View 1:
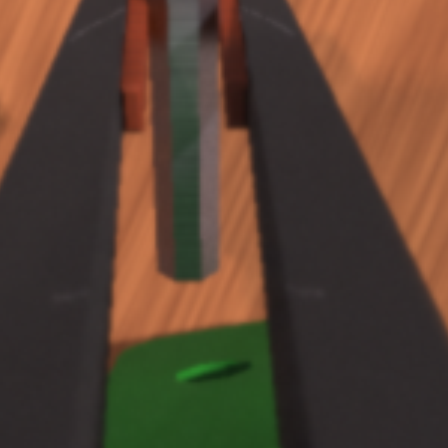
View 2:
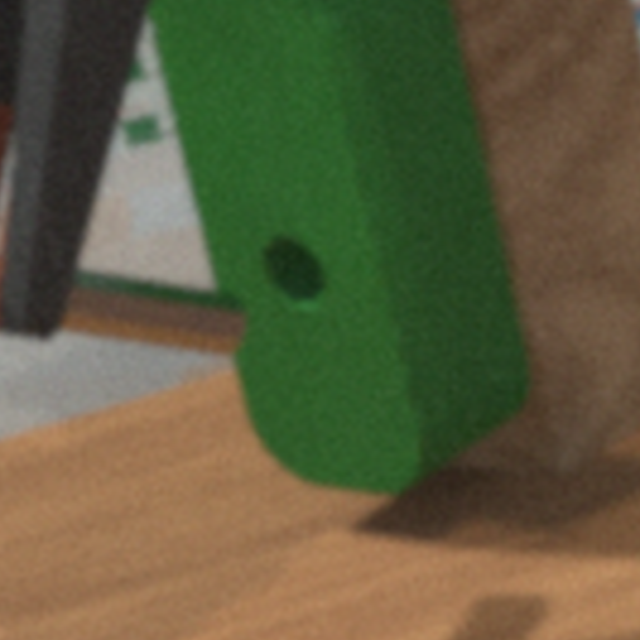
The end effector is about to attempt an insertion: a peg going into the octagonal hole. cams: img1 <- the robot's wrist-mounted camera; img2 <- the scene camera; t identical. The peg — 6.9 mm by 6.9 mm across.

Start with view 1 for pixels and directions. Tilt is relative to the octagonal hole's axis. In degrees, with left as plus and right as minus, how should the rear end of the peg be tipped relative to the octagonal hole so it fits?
+7°
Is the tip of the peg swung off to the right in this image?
No.
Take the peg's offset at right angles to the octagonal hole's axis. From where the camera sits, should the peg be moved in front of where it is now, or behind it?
in front
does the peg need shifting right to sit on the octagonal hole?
yes
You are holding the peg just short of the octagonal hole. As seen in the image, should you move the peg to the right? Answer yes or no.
Yes
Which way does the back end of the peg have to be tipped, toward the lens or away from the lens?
Away from the lens
